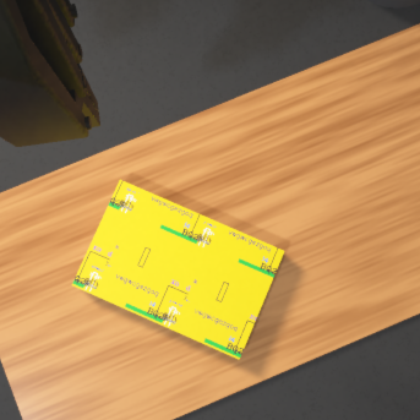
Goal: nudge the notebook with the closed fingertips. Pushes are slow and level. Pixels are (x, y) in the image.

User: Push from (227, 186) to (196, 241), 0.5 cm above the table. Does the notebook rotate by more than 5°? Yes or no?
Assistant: No

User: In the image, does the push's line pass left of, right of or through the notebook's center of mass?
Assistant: Through it

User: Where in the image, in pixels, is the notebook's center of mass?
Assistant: (178, 268)

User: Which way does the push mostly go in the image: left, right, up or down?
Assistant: down
